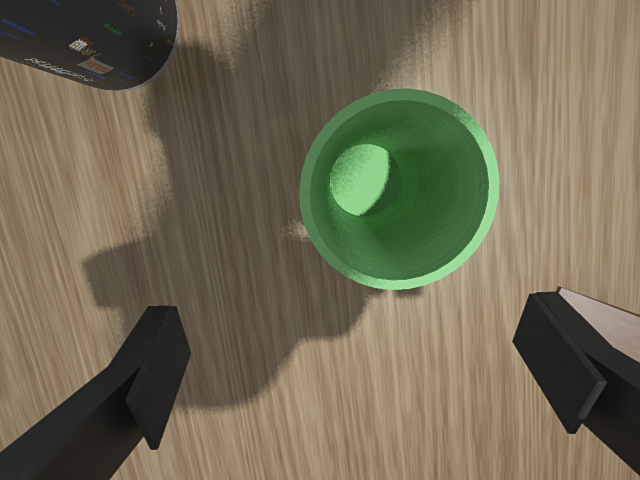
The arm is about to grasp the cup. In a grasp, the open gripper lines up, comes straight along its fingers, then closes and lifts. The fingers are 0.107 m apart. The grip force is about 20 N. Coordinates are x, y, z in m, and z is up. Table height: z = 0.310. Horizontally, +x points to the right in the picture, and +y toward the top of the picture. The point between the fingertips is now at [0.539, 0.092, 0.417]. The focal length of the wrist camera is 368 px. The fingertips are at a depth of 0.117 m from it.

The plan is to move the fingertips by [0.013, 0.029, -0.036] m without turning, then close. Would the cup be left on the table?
No.

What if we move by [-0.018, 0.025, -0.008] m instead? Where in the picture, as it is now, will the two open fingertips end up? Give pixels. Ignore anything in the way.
[130, 248] and [458, 236]

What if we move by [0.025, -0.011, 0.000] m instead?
[265, 362] and [592, 350]

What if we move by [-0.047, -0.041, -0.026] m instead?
[98, 395] and [359, 385]

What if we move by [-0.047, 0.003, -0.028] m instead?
[88, 290] and [362, 280]

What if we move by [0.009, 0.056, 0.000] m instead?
[201, 149] and [572, 137]
